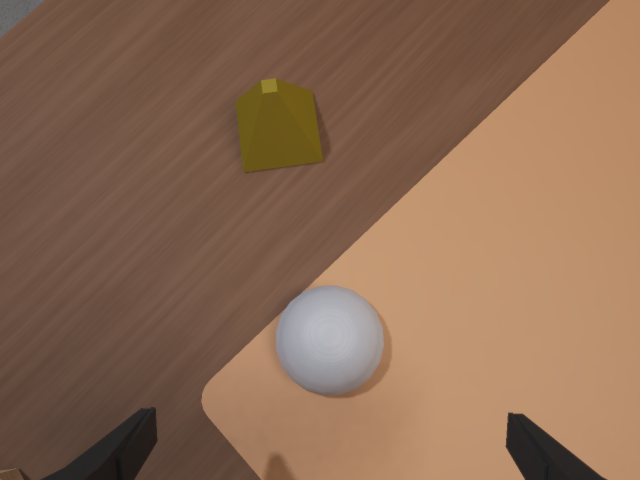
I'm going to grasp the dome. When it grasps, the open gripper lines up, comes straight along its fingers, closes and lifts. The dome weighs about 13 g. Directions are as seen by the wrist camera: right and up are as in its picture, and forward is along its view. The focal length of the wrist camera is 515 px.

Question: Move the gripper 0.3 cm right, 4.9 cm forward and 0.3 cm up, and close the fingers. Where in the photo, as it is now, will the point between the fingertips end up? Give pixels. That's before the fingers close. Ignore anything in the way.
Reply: (334, 371)

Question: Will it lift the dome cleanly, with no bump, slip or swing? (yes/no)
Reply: no

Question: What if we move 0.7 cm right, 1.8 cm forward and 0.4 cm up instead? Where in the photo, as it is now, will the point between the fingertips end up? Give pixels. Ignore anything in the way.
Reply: (350, 392)

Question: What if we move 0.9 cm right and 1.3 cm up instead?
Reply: (361, 382)

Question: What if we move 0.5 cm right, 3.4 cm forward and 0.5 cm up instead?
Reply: (343, 378)
